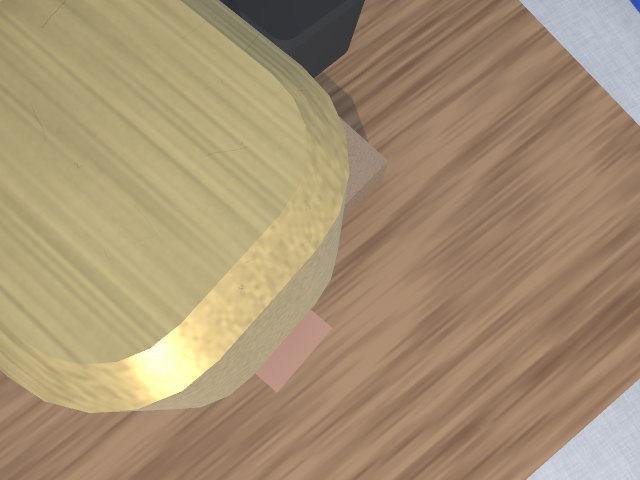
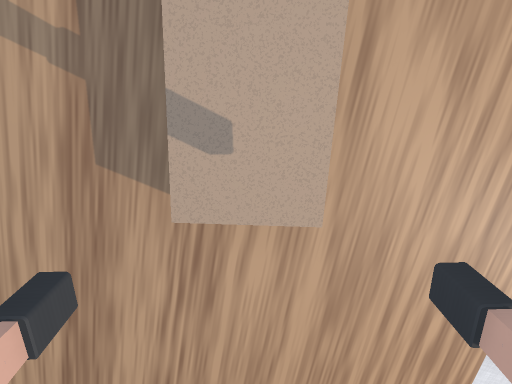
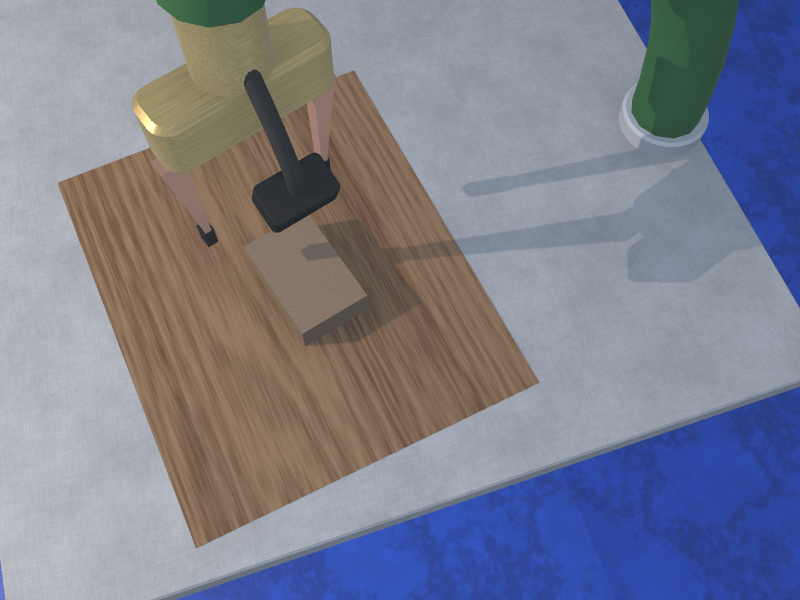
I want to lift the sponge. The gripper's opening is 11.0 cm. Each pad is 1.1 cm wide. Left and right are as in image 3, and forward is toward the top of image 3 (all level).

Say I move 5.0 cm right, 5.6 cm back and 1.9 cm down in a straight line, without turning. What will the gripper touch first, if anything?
Nothing
